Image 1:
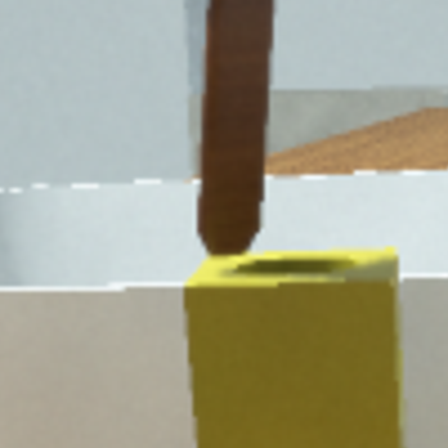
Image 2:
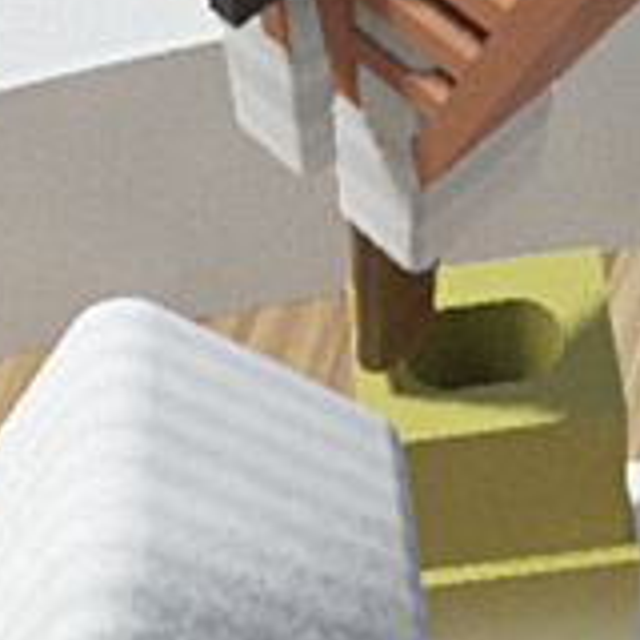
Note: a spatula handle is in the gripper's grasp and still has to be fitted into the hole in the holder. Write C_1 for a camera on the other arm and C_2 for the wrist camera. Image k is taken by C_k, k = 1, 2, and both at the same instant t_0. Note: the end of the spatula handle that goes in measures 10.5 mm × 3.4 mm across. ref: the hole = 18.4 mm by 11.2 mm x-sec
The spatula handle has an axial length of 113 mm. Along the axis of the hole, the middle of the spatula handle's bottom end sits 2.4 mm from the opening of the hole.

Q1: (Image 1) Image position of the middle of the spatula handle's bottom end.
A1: [228, 253]
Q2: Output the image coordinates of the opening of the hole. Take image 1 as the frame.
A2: [295, 265]
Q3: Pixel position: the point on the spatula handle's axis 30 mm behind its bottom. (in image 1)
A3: [238, 55]
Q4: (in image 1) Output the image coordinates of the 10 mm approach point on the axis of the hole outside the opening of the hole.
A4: [291, 199]
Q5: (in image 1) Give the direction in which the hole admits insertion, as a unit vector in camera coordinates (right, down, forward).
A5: [0.05, 1.00, 0.07]
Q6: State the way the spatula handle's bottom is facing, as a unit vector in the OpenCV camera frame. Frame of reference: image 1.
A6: [-0.08, 0.97, 0.23]
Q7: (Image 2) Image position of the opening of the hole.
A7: [482, 343]
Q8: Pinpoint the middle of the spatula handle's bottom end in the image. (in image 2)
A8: [395, 352]
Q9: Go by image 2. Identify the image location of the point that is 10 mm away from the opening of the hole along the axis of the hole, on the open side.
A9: [474, 292]
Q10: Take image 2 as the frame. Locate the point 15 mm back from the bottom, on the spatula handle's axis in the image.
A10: [396, 292]
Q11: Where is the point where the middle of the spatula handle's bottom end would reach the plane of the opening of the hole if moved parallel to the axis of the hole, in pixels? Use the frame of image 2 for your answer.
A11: [398, 363]
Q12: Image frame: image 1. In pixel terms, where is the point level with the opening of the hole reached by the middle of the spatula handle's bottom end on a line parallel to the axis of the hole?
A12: [229, 269]
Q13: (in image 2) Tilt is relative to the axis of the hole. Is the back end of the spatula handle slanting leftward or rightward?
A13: It slants rightward.
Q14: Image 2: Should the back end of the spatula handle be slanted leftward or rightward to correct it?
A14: It should be slanted leftward.
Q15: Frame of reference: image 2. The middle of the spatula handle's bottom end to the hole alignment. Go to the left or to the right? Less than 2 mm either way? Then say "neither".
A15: right
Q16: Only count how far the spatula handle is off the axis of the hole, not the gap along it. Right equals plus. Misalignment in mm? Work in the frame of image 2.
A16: -9.7 mm
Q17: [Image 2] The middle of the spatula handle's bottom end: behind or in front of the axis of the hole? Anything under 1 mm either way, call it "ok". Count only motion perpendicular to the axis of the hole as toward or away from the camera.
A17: ok
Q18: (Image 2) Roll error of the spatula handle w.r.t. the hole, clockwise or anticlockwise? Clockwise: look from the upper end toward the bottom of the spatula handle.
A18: anticlockwise
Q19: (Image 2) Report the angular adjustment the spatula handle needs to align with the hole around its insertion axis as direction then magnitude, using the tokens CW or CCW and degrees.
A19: CW 40
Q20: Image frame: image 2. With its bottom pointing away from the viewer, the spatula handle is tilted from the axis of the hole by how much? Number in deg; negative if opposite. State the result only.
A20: 10
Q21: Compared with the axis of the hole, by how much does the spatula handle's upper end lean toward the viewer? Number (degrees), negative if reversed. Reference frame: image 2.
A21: 10
